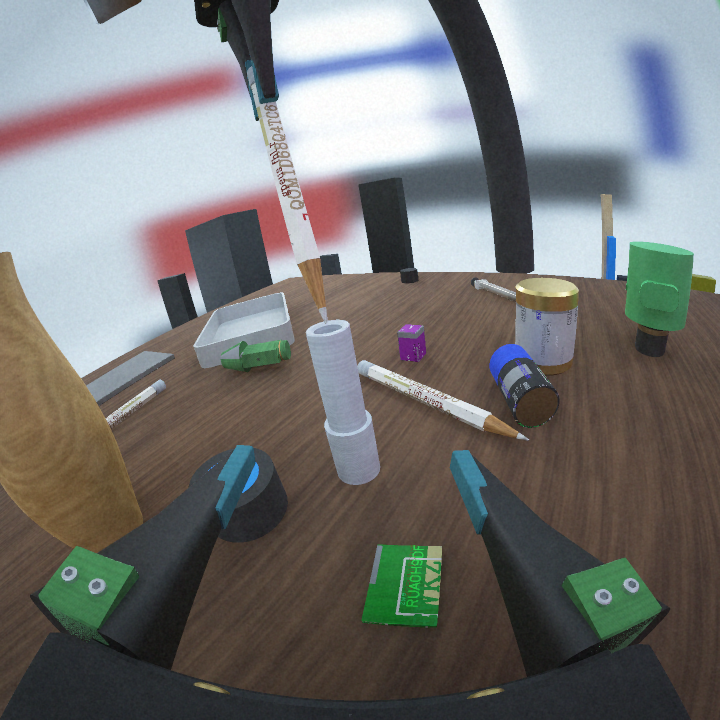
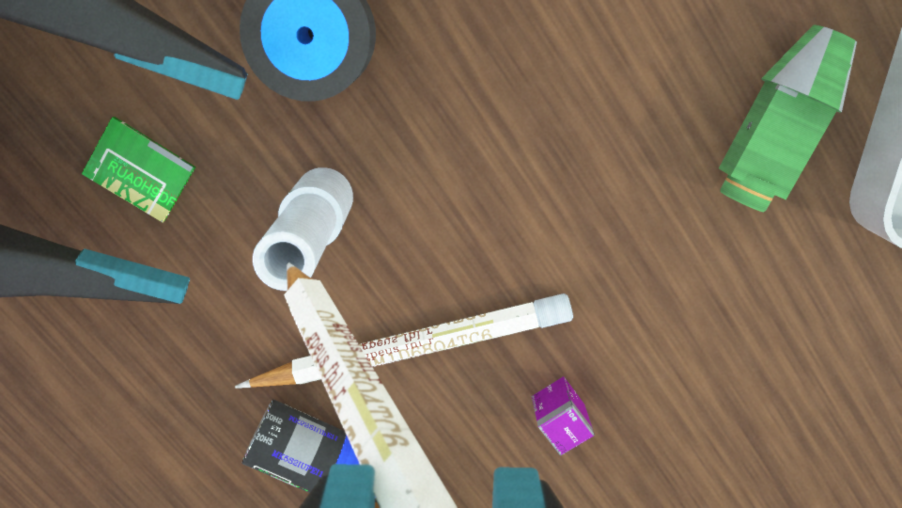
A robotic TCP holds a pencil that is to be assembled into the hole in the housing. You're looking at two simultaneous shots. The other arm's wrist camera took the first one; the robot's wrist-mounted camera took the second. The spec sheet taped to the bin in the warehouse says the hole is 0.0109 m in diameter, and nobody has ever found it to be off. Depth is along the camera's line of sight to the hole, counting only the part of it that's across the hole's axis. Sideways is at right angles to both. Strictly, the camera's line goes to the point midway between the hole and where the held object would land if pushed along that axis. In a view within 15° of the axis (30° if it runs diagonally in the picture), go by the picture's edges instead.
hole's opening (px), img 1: [327, 327]
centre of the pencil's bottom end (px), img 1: [326, 323]
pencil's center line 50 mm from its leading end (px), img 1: [292, 203]
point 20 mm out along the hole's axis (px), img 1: [316, 275]
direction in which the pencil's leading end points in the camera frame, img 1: [0.28, 0.96, 0.10]
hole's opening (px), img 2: [283, 262]
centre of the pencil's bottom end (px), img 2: [289, 264]
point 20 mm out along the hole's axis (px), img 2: [266, 289]
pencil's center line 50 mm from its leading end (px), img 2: [328, 339]
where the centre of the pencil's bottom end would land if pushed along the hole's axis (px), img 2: [289, 263]
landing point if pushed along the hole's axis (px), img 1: [327, 325]
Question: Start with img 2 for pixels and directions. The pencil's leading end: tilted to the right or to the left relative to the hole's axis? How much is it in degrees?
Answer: left, 17°
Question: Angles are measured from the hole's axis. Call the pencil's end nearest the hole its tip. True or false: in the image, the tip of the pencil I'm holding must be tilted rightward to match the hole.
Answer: True
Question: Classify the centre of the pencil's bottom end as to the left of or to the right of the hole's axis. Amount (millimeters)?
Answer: right, 1.6 mm
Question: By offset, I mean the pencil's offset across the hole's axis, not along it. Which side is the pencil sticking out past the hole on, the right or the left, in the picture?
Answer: right
